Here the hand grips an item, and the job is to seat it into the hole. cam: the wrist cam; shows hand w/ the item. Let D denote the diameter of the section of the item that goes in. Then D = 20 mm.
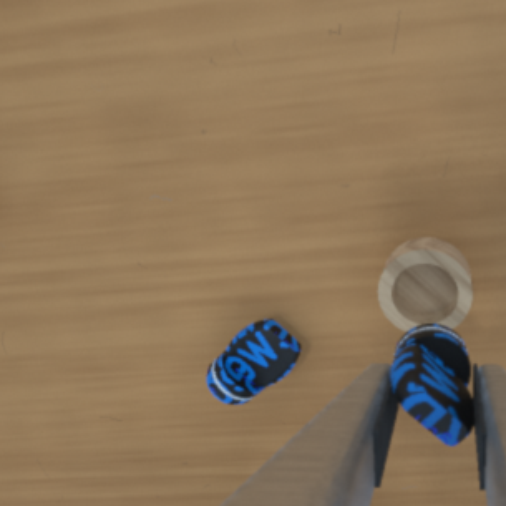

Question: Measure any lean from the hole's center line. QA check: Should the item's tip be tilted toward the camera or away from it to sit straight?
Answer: The tip should be tilted 8° toward the camera.
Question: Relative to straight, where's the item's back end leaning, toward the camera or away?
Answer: It's leaning toward the camera.
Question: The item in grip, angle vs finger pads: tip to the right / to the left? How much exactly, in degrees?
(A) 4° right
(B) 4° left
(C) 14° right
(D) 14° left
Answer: B
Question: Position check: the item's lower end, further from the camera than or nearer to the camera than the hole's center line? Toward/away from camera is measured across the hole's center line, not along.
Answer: Further
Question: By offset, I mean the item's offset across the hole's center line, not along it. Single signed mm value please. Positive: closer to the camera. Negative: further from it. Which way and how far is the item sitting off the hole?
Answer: -4.3
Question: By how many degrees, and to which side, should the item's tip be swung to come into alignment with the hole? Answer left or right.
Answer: 4 degrees, right
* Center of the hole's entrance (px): [425, 294]
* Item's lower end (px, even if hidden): [430, 353]
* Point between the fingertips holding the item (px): [435, 385]
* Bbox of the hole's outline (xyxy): [391, 263, 458, 324]
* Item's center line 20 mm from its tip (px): [433, 388]
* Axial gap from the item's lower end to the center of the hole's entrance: 29.0 mm
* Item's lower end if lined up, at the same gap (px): [419, 339]
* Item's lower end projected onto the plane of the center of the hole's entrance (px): [434, 307]
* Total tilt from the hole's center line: 9°
